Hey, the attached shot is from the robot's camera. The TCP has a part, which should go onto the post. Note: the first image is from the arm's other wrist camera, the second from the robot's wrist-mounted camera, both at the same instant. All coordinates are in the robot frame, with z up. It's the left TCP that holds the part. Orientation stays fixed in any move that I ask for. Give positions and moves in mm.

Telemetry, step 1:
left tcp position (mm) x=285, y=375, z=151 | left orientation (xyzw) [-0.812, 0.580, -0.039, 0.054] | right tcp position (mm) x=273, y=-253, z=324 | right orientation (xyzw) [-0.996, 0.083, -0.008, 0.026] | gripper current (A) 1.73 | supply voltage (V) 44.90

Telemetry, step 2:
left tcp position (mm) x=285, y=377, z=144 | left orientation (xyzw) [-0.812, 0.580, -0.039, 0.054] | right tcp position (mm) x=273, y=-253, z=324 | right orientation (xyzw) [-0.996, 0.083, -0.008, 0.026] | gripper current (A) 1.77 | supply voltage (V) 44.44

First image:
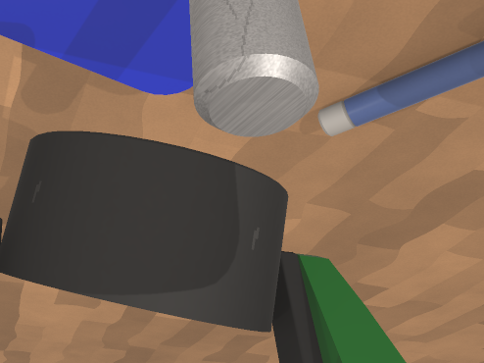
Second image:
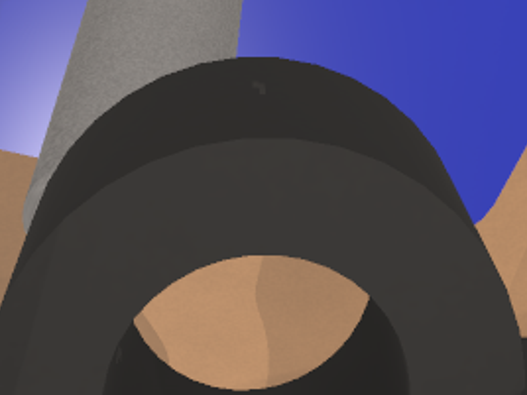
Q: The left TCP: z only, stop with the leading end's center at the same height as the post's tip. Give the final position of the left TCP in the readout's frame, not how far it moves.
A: x=285, y=377, z=137
